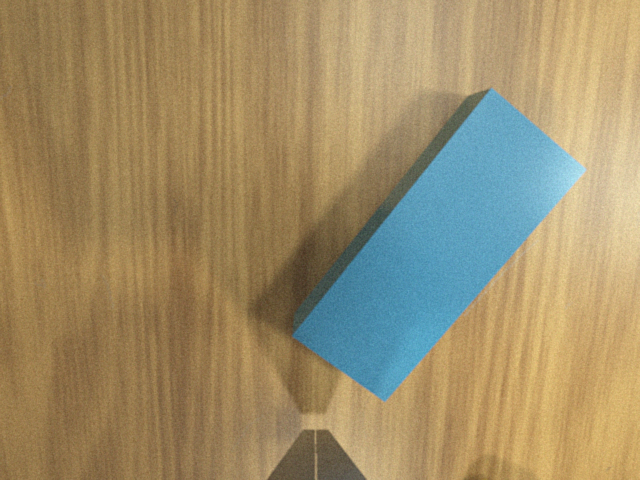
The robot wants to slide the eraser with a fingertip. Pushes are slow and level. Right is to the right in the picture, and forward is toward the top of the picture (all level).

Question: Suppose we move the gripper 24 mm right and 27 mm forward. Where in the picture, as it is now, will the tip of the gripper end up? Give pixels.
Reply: (429, 332)

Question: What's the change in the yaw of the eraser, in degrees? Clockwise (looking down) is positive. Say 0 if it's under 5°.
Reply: -18
